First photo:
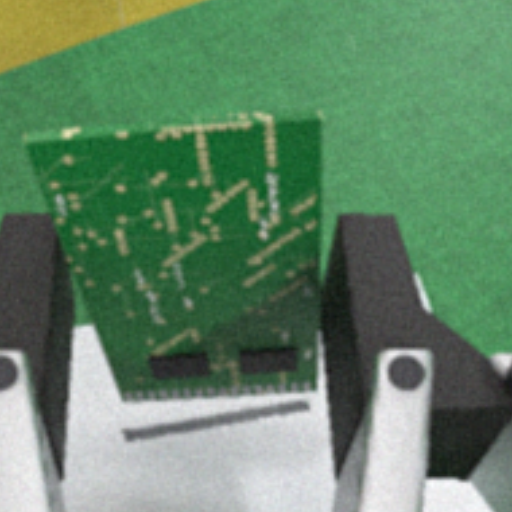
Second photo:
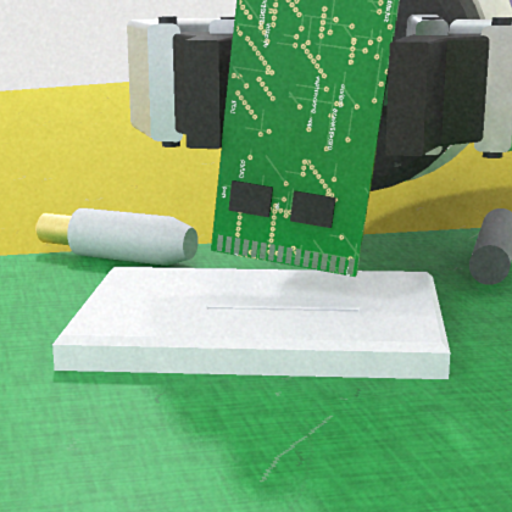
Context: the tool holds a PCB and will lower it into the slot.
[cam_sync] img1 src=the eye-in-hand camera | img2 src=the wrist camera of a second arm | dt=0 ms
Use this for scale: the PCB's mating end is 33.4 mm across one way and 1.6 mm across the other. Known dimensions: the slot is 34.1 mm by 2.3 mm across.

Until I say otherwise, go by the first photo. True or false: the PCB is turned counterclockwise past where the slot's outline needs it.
False
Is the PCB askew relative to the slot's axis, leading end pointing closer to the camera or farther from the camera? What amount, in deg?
Farther, 1°
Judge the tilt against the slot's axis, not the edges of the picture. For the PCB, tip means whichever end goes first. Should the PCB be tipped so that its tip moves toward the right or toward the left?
Its tip should move toward the left.
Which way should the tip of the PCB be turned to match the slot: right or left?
Left
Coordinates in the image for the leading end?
(219, 394)
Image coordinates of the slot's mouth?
(217, 420)
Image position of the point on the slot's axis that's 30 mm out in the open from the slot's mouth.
(224, 335)
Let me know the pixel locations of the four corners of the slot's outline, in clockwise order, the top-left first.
(122, 430), (307, 398), (310, 409), (124, 442)
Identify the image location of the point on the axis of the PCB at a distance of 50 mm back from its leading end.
(187, 215)
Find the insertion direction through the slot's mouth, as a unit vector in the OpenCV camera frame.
[0.00, 0.54, 0.84]
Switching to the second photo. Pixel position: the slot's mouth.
(282, 308)
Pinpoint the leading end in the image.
(282, 263)
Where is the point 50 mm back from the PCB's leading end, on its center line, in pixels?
(313, 27)
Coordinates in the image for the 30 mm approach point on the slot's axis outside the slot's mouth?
(283, 173)
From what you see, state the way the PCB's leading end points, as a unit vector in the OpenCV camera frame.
[-0.11, 0.91, 0.40]
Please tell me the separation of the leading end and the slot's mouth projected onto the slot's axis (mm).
10.3 mm
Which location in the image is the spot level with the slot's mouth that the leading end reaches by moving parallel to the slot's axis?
(282, 308)
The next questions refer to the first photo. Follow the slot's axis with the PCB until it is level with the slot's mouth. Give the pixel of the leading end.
(217, 420)
